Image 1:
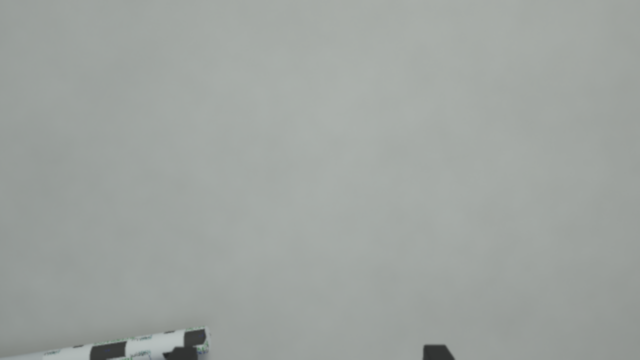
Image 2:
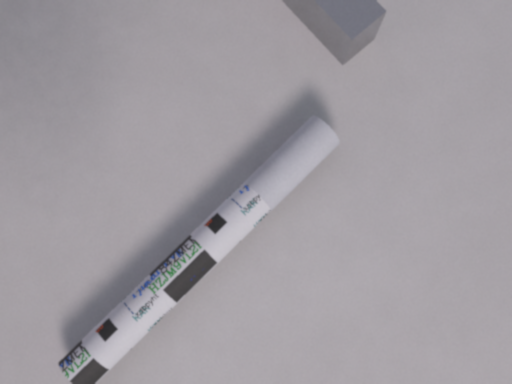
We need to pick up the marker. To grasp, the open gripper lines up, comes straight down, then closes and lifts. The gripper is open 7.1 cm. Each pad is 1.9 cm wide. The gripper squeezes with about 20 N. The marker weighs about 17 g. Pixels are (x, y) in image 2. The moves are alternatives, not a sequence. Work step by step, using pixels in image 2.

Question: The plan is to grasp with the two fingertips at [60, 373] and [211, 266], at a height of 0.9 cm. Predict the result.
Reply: Way in: a finger hits the marker at [213, 236].
Answer: A finger hits the marker on the way in.

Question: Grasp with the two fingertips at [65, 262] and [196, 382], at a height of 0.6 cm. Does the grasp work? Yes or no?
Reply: Way in: clear.
The fingers overlap it by 1.0 cm from their tips.
Width at the pads: 1.6 cm
Once gripped, the pads press on it head-on.
Weight: about 17 g
Center of mass: [204, 248], 4.1 cm horizontally from the middle of where it's gripped
The pads can hold that.
Answer: Yes

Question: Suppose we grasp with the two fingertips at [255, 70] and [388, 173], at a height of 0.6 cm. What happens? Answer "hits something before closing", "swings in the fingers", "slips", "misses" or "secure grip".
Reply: Way in: clear.
The fingers overlap it by 1.1 cm from their tips.
Width at the pads: 1.5 cm
Once gripped, the pads press on it head-on.
Weight: about 17 g
Center of mass: [204, 248], 6.7 cm horizontally from the middle of where it's gripped
The pads can hold that.
Answer: secure grip

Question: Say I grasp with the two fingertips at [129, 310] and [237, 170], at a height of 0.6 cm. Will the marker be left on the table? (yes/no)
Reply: Way in: a finger hits the marker at [117, 329].
Answer: yes
